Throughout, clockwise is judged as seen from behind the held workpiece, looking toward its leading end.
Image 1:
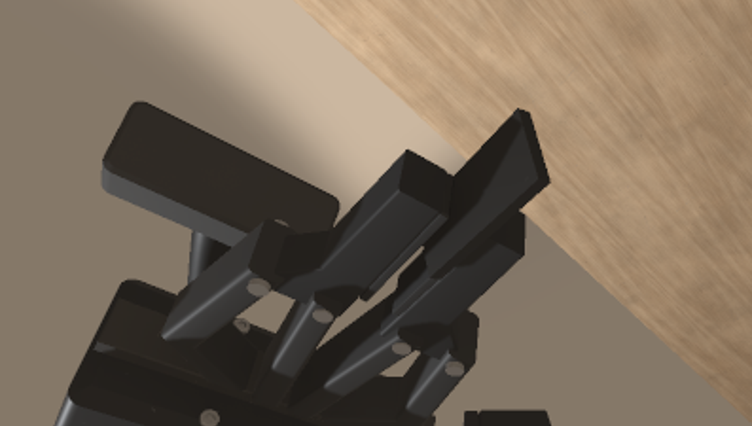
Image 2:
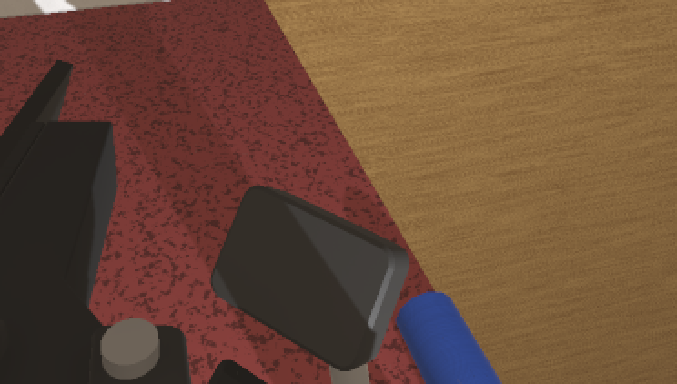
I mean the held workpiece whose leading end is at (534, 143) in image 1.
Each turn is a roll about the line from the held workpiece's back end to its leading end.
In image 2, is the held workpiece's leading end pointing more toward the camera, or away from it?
Away
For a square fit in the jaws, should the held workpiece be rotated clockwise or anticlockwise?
Anticlockwise
